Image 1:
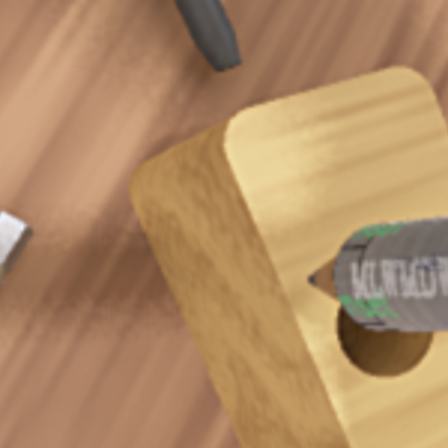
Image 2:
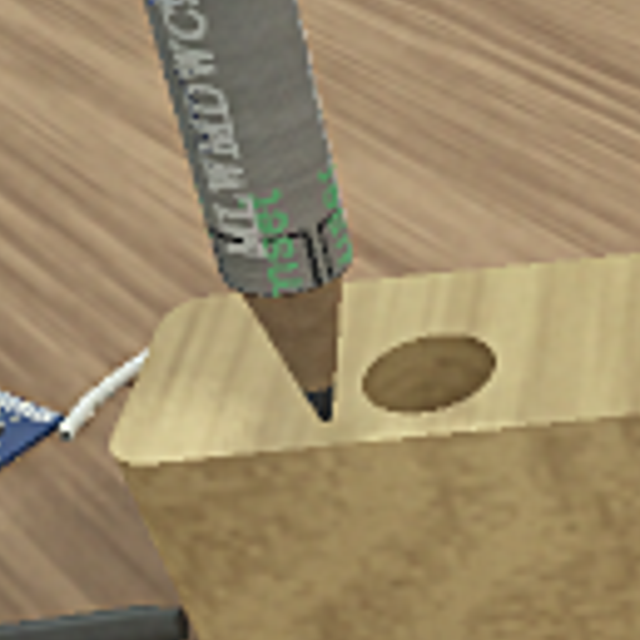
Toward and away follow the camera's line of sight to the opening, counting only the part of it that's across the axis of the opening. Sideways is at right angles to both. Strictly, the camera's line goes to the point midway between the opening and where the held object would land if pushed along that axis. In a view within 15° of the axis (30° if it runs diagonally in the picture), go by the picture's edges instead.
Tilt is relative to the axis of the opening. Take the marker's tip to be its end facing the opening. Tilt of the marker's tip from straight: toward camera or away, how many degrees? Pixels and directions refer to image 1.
Toward, 4°
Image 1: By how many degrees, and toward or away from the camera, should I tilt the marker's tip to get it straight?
4 degrees, away from the camera.
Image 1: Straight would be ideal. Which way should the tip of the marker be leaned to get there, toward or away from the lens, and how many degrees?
Away from the lens, 4°
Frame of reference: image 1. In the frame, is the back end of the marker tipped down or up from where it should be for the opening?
down
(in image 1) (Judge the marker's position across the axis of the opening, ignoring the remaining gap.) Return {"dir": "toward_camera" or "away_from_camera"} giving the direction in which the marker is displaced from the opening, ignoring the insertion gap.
{"dir": "toward_camera"}
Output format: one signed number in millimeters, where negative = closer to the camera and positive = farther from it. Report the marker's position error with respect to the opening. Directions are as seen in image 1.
-15
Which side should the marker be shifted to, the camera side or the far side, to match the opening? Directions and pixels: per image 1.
The far side, 15 mm.
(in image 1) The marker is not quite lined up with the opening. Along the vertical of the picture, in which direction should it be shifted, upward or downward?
Downward
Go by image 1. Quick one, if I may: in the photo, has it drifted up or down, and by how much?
Up, 10 mm
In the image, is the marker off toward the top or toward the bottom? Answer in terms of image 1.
Top
